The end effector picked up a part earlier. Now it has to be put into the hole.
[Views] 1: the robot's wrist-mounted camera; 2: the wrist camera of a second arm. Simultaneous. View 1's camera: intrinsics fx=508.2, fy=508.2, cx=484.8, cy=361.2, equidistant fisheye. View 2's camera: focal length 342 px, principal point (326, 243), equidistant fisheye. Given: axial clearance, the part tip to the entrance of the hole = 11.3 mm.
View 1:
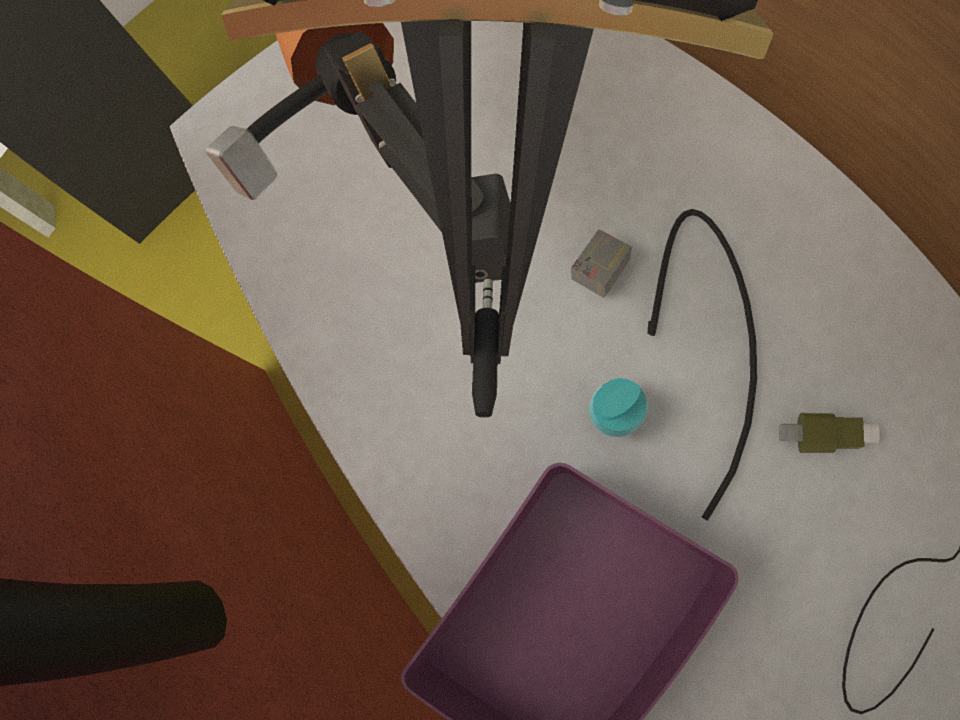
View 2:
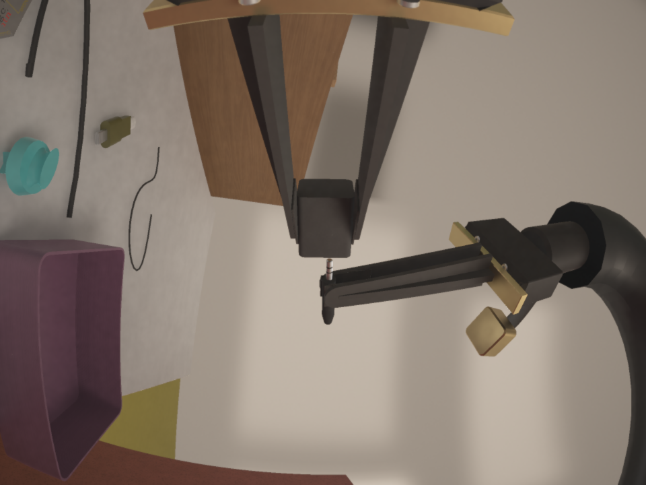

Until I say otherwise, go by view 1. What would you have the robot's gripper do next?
Shift the part 3.1 mm left and 11.4 mm farther from the camera. Then guide it straight in.

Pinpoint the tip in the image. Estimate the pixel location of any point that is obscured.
(488, 280)

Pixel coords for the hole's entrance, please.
(480, 274)

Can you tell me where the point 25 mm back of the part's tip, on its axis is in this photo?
(486, 342)

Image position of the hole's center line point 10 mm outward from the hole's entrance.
(479, 295)

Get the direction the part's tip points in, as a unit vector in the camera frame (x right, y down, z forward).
[0.03, -0.89, 0.46]

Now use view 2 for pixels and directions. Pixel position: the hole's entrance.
(310, 248)

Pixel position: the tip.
(329, 259)

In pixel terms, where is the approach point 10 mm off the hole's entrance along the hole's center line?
(310, 264)

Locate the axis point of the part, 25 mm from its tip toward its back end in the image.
(328, 293)

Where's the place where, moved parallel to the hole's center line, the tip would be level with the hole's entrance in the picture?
(330, 242)

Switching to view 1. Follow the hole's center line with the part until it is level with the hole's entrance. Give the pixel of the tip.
(489, 256)
